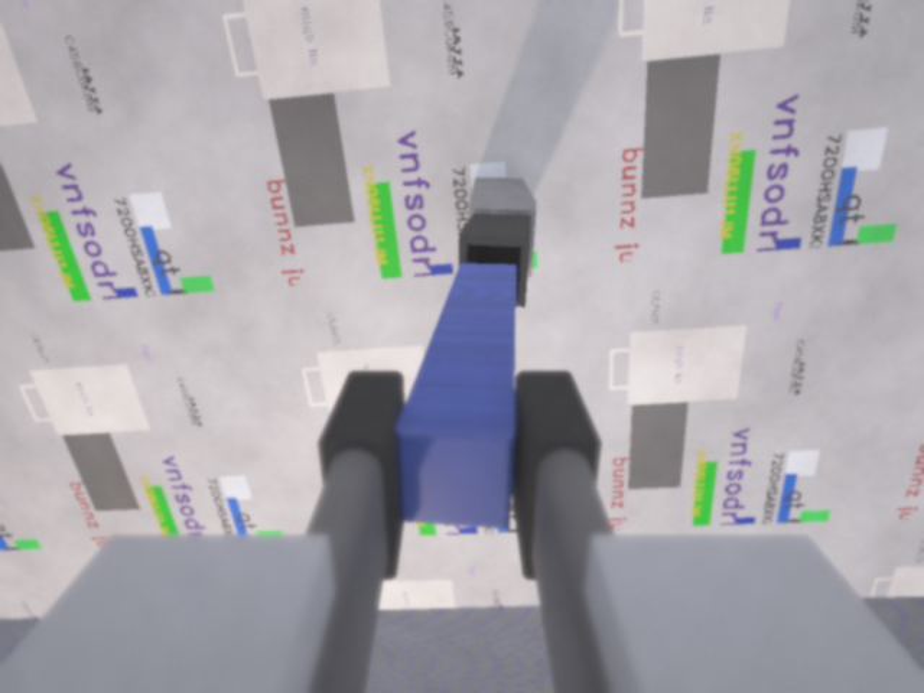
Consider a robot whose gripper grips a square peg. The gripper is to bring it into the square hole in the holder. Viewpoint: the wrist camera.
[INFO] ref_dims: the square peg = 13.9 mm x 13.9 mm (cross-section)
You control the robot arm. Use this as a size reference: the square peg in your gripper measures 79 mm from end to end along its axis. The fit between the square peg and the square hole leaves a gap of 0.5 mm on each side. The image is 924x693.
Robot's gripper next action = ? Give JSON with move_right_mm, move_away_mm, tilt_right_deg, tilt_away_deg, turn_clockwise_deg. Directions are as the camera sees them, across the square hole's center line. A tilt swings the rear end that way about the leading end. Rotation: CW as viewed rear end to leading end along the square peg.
{"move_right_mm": 0.1, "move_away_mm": -0.1, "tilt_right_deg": -2, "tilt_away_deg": 0, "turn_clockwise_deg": 1}
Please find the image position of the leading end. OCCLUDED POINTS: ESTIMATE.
[487, 290]
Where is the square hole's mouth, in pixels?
[492, 272]
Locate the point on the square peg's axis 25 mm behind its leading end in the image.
[481, 325]
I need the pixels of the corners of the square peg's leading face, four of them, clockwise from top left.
[462, 265], [513, 266], [511, 314], [462, 313]
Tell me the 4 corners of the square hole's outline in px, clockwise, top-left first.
[467, 245], [520, 247], [517, 299], [466, 296]
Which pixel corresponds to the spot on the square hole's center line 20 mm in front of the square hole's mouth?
[487, 293]
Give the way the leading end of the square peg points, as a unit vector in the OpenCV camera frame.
[0.10, -0.40, 0.91]
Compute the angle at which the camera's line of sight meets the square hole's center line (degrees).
15
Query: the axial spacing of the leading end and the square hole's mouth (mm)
17.2
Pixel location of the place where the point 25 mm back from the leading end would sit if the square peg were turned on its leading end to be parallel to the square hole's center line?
[478, 324]
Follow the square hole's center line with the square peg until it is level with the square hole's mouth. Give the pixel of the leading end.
[492, 272]
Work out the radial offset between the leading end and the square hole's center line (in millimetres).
0.1
